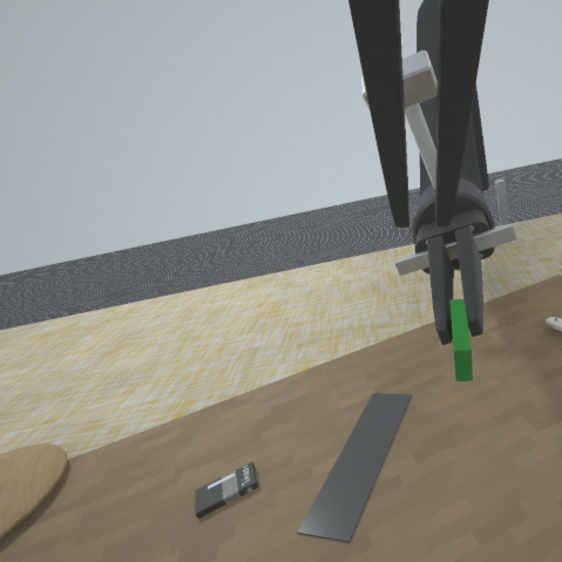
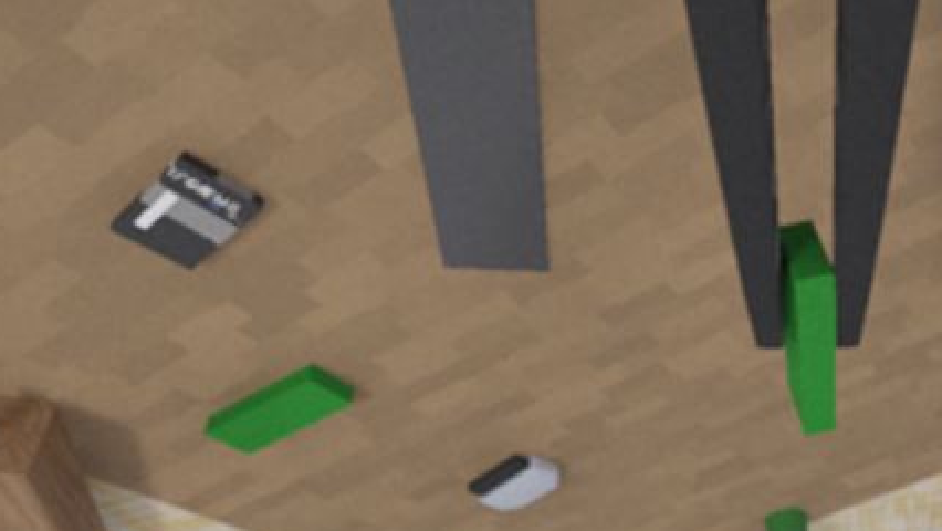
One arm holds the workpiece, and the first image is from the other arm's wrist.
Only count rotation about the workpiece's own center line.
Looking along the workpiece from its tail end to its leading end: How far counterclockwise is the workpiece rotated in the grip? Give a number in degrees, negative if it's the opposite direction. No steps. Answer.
14

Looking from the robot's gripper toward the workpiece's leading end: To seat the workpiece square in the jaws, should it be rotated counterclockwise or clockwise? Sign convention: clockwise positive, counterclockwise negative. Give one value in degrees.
14

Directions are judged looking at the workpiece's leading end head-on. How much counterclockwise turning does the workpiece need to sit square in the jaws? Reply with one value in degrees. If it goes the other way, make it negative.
14

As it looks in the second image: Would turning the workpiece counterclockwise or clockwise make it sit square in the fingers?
clockwise
